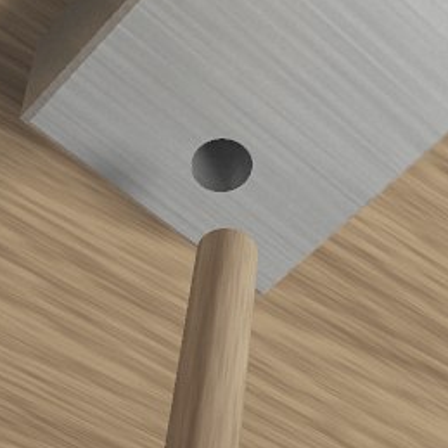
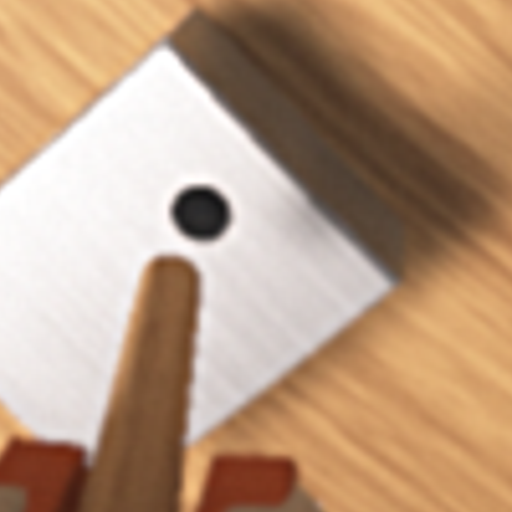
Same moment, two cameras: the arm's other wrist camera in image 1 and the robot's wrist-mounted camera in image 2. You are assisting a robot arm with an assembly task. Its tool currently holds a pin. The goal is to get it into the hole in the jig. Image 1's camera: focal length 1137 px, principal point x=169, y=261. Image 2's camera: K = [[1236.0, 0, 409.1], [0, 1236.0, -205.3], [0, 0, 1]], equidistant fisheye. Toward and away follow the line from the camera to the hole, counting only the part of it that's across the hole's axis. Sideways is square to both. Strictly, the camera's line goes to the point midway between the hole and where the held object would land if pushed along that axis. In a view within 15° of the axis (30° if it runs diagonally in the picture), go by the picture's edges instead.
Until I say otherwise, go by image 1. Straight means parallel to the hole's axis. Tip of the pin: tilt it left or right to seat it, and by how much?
Left by 7.0°

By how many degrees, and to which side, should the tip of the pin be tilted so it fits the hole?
7.0° to the left

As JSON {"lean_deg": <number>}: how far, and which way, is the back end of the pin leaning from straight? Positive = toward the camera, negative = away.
{"lean_deg": -2.8}

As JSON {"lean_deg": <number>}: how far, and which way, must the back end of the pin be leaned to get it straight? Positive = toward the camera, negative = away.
{"lean_deg": 2.8}

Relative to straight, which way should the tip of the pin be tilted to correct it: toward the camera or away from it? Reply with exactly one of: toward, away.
away

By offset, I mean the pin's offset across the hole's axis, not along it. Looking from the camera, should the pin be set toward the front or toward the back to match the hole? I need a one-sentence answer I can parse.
It should be set toward the back.

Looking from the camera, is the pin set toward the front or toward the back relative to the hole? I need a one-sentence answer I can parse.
It is set toward the front.

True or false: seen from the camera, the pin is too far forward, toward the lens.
True
